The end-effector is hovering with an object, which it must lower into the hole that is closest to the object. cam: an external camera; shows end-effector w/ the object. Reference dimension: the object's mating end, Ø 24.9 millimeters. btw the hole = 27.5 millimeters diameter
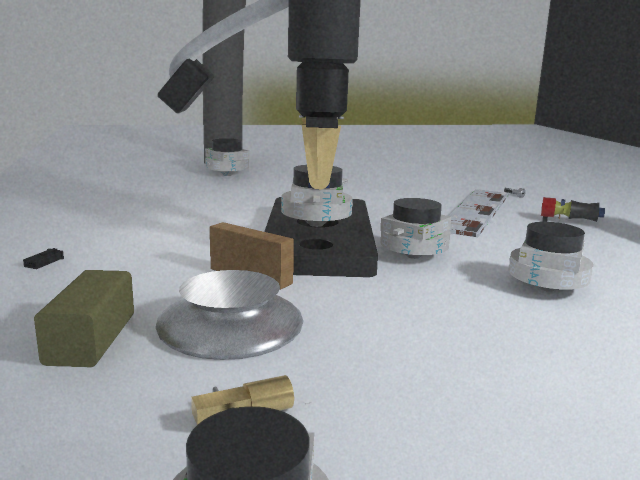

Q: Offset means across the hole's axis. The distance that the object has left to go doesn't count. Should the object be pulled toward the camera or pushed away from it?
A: pulled
